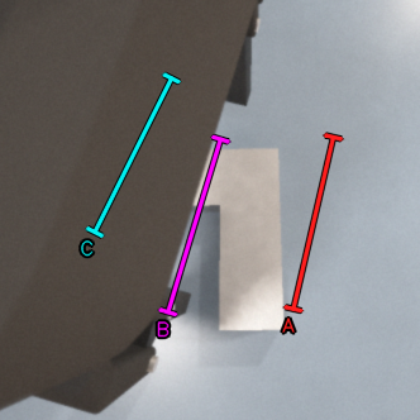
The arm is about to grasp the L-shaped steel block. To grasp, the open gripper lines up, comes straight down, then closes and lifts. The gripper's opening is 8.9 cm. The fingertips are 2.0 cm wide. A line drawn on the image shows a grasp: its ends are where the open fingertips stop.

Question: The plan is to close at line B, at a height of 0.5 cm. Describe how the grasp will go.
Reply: It's held firmly, and lifts cleanly.
